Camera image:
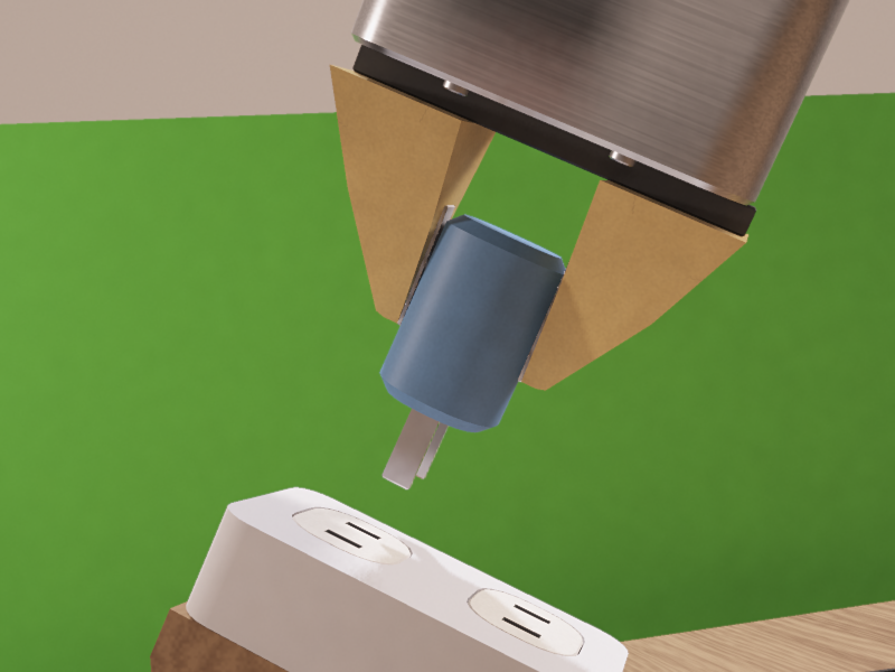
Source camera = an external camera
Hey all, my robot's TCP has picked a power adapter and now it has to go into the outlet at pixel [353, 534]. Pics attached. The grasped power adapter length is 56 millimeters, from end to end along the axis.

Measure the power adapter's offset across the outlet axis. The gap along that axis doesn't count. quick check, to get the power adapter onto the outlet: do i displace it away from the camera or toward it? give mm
toward the camera, 17 mm

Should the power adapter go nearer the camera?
Yes

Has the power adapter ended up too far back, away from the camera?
Yes

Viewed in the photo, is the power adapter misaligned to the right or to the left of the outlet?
Right

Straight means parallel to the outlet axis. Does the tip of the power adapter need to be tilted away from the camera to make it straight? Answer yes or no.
no
